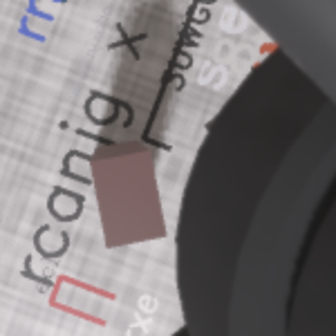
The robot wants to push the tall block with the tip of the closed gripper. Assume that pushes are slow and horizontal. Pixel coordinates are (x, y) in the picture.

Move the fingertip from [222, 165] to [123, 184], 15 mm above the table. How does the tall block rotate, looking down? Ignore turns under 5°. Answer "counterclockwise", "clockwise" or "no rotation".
clockwise
